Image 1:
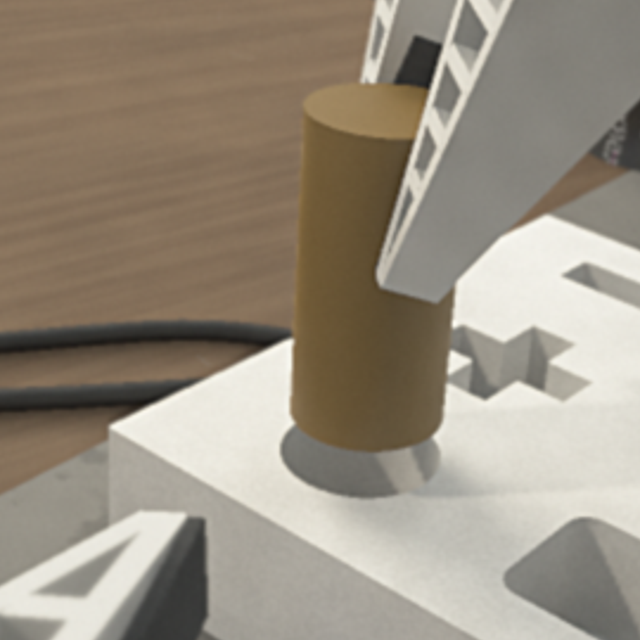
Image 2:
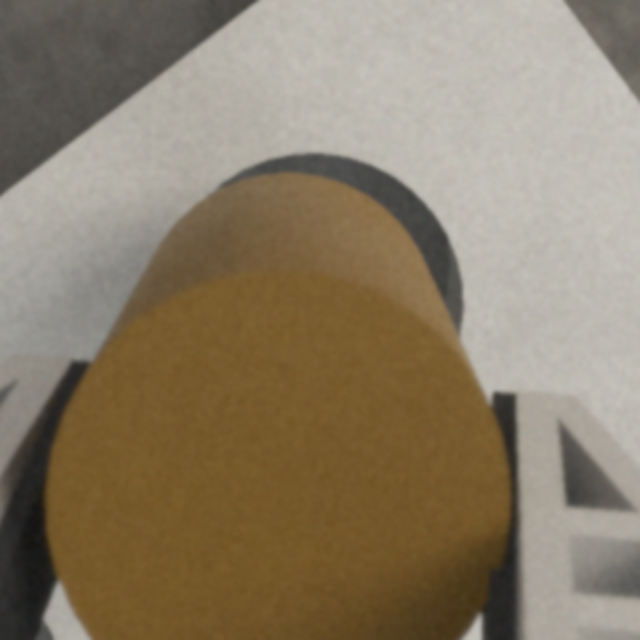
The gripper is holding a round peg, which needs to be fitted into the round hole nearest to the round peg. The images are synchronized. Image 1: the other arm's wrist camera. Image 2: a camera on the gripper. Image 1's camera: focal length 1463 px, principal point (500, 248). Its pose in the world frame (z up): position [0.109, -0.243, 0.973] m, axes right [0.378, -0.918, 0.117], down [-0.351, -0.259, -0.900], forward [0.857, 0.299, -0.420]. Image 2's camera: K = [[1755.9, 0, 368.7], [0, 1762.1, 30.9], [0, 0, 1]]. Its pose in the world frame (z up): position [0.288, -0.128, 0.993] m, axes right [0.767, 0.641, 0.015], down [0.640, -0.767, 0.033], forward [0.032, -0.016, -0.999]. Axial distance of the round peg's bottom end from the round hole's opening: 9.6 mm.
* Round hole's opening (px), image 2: (312, 304)
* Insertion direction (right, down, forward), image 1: [-0.12, 0.90, 0.42]

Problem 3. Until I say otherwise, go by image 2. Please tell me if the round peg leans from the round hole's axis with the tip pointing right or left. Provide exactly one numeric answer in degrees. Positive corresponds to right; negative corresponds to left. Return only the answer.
-1

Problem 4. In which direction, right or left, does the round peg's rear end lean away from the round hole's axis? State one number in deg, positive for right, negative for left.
1
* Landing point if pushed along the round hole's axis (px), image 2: (290, 302)
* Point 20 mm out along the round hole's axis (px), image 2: (308, 350)
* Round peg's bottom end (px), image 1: (367, 410)

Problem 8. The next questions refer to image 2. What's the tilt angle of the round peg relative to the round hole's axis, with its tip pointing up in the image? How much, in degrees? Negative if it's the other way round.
-1

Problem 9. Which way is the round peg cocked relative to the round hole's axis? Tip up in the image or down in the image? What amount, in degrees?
Down, 1°
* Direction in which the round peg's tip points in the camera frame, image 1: [-0.10, 0.91, 0.40]
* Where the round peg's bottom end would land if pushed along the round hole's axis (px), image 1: (362, 457)
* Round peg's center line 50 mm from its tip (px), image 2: (280, 482)
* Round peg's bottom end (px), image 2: (287, 323)
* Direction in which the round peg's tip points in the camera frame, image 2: [-0.04, -0.02, 1.00]
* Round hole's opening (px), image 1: (360, 451)
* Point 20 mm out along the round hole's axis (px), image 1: (370, 351)
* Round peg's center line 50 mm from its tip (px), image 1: (387, 133)

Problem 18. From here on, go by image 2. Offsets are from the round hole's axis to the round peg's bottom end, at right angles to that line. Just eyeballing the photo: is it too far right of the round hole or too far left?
It's too far left.

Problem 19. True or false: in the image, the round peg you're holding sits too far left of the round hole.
True

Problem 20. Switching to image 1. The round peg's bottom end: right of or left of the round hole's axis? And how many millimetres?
Right, 0.4 mm
